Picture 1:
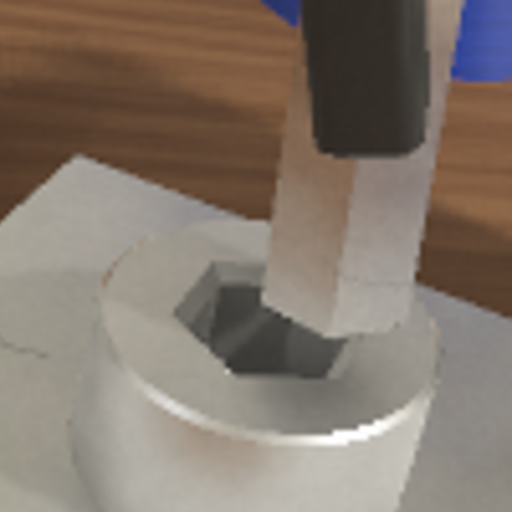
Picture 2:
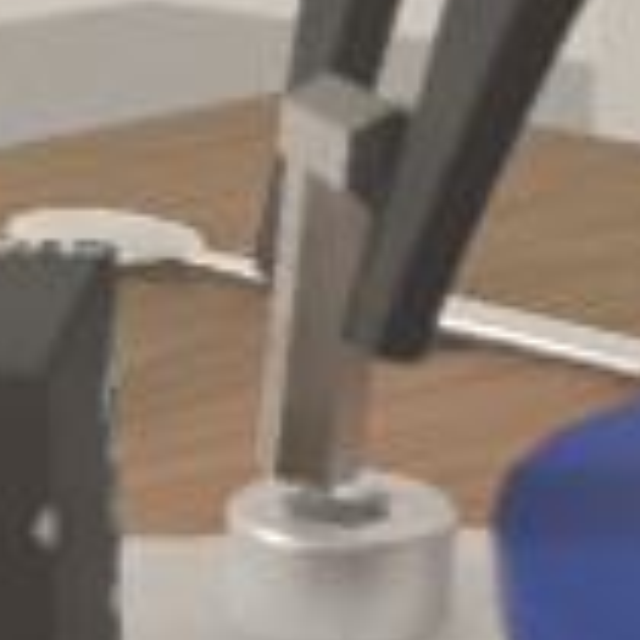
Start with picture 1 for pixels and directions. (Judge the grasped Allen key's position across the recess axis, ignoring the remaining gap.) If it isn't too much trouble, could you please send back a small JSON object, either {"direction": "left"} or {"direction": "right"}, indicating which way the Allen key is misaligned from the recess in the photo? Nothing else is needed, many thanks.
{"direction": "right"}

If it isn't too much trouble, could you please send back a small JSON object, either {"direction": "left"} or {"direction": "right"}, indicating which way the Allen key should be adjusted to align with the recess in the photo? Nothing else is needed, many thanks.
{"direction": "left"}

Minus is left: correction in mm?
-3.4 mm

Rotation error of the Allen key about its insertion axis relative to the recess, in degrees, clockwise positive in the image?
-14

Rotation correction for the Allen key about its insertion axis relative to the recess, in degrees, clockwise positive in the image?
+14

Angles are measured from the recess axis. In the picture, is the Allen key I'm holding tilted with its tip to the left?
No

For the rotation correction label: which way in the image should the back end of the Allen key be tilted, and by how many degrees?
Right, 5°

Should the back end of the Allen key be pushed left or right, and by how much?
Right, 5°
